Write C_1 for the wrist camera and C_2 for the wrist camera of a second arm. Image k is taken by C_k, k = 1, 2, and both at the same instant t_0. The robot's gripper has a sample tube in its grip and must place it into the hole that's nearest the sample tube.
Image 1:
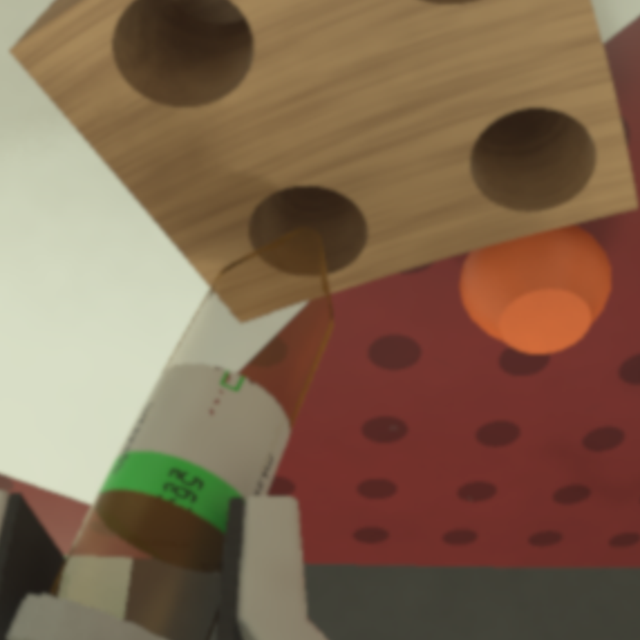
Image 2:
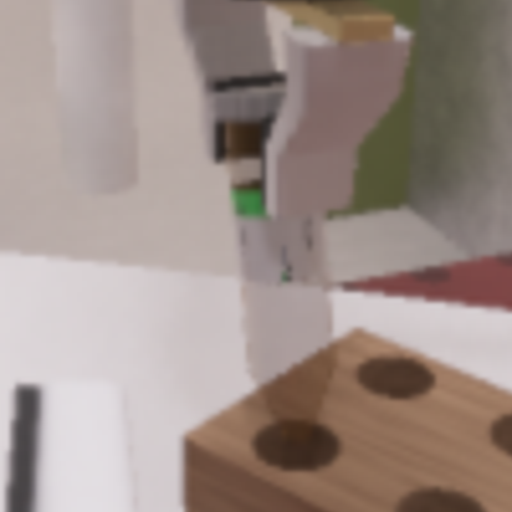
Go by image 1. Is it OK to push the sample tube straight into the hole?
Not yet. Tilt the sample tube's tail end 15 degrees right, pivoting on its tip. Then push it straight in.
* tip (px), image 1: [307, 238]
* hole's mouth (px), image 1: [307, 233]
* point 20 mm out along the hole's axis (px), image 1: [302, 295]
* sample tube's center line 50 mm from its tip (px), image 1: [220, 413]
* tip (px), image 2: [297, 439]
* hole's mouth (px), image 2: [296, 445]
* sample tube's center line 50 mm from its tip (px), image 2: [284, 272]
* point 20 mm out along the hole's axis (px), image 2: [299, 387]
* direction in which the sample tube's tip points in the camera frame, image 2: [0.10, 0.94, 0.33]
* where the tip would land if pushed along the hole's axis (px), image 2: [296, 445]
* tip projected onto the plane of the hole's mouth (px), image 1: [308, 233]
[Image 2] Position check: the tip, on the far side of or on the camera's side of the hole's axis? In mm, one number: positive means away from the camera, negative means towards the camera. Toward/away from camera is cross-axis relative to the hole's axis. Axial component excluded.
0
